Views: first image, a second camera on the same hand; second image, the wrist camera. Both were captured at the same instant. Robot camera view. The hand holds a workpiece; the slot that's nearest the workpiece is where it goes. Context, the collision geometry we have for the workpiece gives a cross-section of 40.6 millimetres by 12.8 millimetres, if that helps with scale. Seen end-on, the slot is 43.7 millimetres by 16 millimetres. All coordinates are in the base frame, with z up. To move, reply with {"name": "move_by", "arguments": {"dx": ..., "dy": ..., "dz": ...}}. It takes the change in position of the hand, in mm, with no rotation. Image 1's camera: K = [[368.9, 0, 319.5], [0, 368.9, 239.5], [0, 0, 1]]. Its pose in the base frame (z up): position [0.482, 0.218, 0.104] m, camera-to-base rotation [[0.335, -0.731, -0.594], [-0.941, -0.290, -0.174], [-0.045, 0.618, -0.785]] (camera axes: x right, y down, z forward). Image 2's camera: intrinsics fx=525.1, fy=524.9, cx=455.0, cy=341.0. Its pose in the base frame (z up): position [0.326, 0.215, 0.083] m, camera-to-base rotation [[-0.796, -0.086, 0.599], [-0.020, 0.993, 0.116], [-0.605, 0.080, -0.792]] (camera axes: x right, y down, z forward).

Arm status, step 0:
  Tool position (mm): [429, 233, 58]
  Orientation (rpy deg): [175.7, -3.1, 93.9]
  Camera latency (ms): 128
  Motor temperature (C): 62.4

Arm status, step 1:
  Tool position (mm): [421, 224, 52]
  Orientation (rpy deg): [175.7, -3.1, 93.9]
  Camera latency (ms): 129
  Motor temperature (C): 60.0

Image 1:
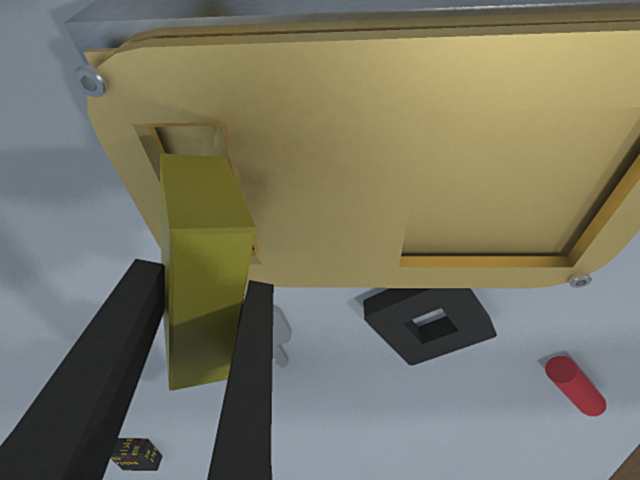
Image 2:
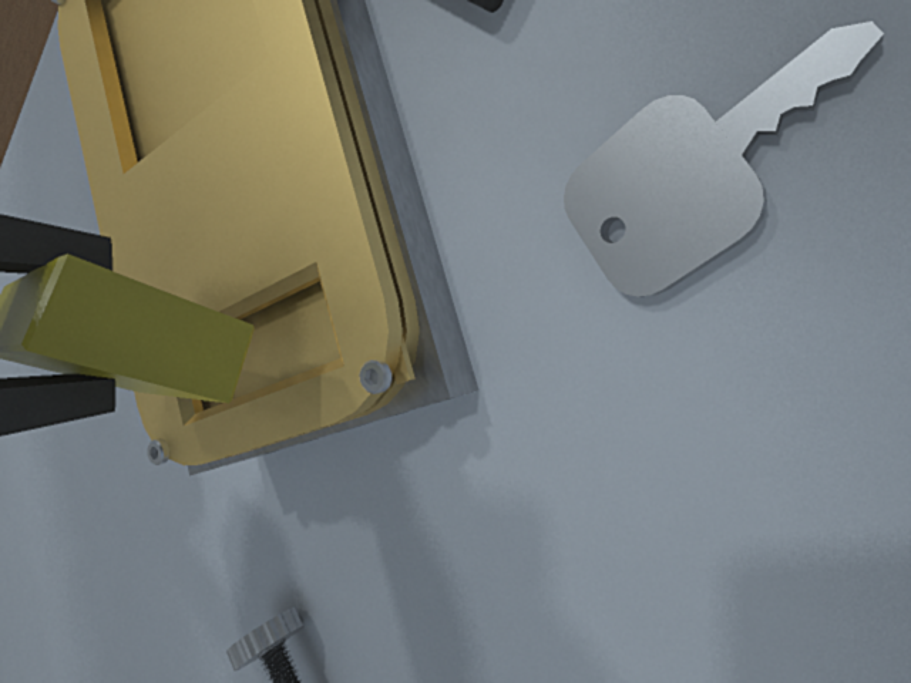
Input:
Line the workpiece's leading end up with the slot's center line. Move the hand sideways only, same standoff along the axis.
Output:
{"name": "move_by", "arguments": {"dx": -1, "dy": -2, "dz": 0}}

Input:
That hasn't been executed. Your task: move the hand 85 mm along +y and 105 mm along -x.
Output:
{"name": "move_by", "arguments": {"dx": -105, "dy": 85, "dz": 0}}

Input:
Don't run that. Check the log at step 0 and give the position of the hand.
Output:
[429, 233, 58]
